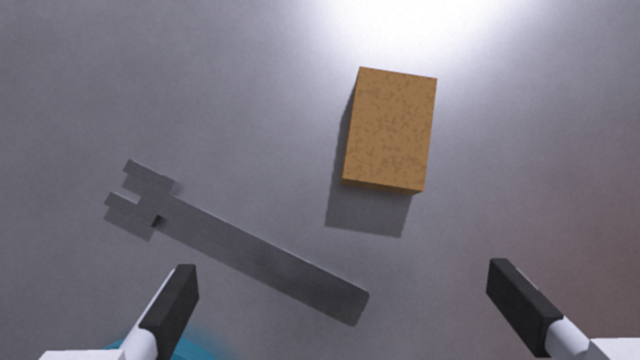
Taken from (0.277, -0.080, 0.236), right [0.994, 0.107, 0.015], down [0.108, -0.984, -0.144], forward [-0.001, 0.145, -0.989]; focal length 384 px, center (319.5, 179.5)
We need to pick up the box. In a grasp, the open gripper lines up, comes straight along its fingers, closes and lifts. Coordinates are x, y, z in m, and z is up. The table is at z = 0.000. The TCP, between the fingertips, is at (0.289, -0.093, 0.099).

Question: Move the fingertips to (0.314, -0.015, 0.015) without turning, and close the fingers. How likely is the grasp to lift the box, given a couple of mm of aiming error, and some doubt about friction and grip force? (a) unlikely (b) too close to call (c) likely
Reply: c
